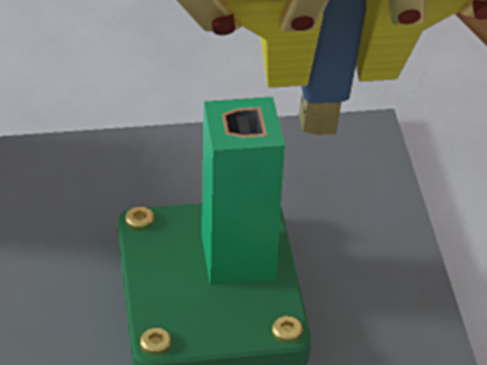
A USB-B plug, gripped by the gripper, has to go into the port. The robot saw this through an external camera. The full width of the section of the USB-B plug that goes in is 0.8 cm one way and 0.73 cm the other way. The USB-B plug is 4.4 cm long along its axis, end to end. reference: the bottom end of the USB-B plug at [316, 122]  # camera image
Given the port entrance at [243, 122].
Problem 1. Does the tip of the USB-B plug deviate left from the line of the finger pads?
Yes
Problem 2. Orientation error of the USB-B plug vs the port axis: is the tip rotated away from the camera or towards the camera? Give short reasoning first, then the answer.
If it were straight, the USB-B plug would be seen about 49° from end-on
It's seen about 45° from end-on
Its back end leans 49 - 45 = 4° towards the camera, so its tip points away from the camera
Answer: Away
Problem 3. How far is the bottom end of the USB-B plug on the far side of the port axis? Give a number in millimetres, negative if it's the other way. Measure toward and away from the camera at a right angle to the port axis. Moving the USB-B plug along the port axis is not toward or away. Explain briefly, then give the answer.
Tip at [316, 122], port at [243, 122]
Gap along the axis ≈ 2.0 mm
Pushed straight in, it lands at [316, 129]
Its miss has a component of 2.1 px towards the camera
Scale that way ≈ 2.97 px/mm
Offset = 2.1 / 2.97 = 0.7 mm
Answer: -0.7
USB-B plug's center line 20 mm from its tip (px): [327, 56]
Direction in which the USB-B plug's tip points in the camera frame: [-0.09, 0.64, 0.76]
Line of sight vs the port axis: 49 degrees
